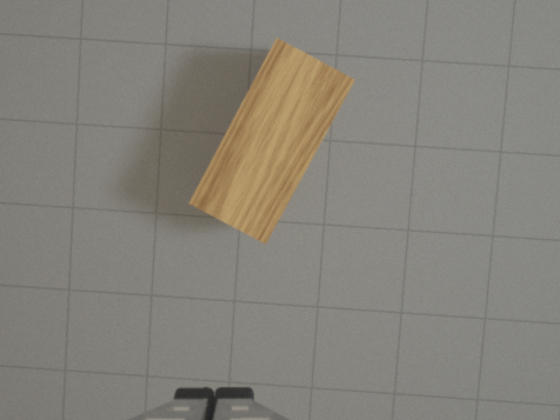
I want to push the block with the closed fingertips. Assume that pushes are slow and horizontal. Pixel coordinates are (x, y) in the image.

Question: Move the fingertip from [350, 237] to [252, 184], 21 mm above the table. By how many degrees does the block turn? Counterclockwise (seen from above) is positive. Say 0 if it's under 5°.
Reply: -40
